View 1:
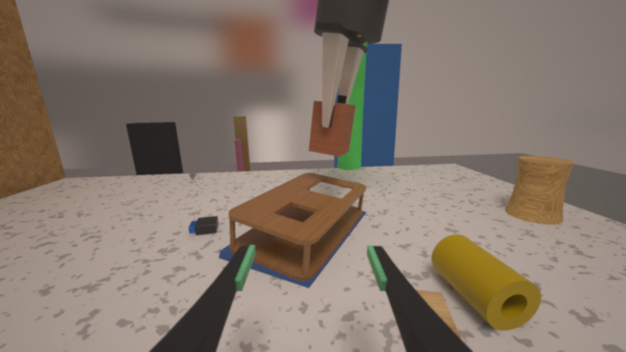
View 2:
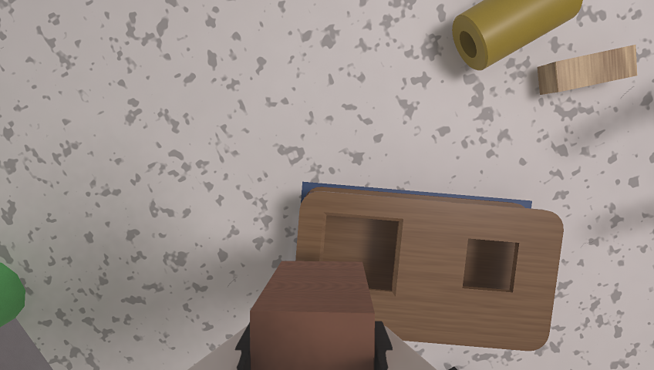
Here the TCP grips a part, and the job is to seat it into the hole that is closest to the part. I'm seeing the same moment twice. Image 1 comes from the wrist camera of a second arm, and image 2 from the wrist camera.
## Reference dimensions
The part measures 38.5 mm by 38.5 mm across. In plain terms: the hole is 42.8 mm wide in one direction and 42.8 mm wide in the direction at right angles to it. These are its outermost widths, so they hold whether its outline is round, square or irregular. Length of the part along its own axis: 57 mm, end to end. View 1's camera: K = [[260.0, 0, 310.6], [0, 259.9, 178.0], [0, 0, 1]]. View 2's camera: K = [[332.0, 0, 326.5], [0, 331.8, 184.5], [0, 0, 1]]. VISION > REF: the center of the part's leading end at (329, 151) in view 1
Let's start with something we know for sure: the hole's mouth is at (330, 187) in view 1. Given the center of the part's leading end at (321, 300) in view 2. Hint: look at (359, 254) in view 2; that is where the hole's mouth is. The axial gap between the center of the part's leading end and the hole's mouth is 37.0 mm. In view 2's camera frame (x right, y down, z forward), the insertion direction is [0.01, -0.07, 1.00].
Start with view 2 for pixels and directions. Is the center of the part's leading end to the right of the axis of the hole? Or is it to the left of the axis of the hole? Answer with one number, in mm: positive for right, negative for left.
-22.7
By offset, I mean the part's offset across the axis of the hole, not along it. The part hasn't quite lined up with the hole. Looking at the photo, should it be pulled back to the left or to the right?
It should be pulled back to the right.
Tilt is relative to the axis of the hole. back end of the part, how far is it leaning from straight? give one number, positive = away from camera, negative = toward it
-2°
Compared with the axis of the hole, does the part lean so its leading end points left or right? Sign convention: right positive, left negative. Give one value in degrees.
2
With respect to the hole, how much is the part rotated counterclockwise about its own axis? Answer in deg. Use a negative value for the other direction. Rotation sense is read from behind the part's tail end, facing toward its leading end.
5
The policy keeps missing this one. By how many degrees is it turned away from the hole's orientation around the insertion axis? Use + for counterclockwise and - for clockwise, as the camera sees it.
5°
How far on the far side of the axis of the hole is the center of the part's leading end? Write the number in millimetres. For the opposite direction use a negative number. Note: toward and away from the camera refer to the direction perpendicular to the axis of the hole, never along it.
9.3
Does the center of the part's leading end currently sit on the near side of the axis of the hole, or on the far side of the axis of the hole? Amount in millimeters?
far side, 9.3 mm
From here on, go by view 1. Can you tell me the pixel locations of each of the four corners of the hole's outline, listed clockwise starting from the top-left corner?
(305, 188), (321, 179), (353, 186), (340, 197)
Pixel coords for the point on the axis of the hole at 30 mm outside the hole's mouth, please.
(332, 162)
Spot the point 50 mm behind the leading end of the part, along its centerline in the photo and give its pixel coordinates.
(334, 108)
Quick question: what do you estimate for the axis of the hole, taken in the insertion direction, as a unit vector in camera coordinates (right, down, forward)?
[-0.07, 0.95, 0.32]
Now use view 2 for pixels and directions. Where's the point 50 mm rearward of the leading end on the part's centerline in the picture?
(313, 361)
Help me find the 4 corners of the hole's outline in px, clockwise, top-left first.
(326, 215), (399, 221), (392, 293), (320, 287)
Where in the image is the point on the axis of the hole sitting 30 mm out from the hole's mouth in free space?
(365, 271)
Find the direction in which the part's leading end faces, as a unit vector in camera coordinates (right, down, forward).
[0.04, -0.05, 1.00]
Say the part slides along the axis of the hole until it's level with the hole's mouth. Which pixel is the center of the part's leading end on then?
(323, 274)
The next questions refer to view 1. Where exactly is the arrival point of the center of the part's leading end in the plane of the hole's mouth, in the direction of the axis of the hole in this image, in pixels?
(326, 180)
